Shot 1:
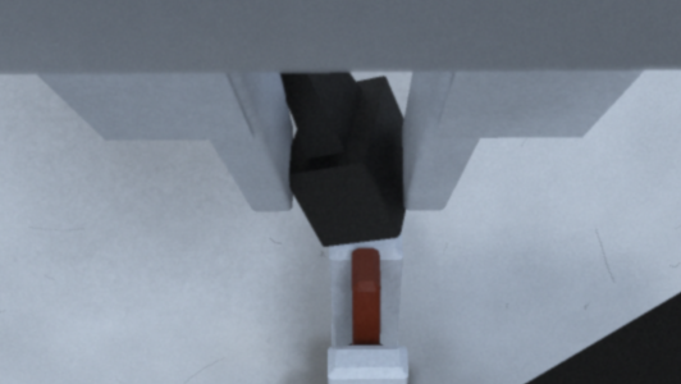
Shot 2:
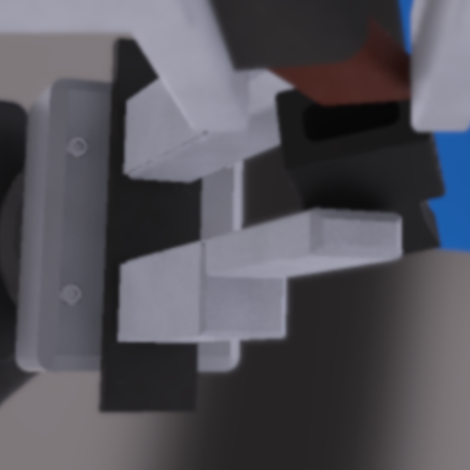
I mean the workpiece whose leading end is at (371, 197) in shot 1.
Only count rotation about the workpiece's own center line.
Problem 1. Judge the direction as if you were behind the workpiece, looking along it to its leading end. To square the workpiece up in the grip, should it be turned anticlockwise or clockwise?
anticlockwise
